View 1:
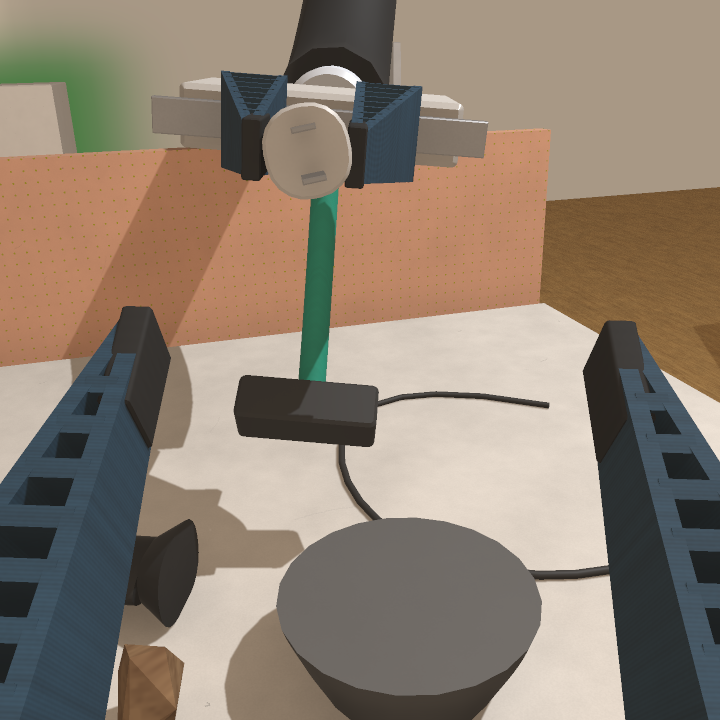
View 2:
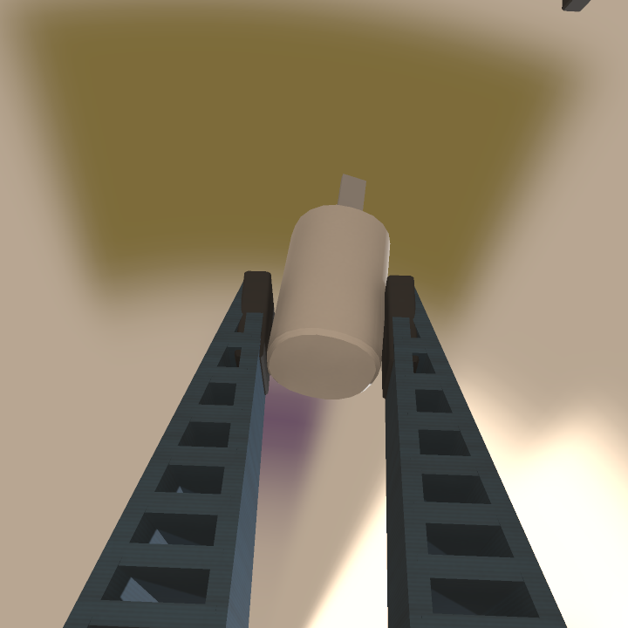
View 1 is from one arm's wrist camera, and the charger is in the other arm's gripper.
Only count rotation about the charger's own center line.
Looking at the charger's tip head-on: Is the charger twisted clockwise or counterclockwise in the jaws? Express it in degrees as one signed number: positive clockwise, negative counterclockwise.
-16
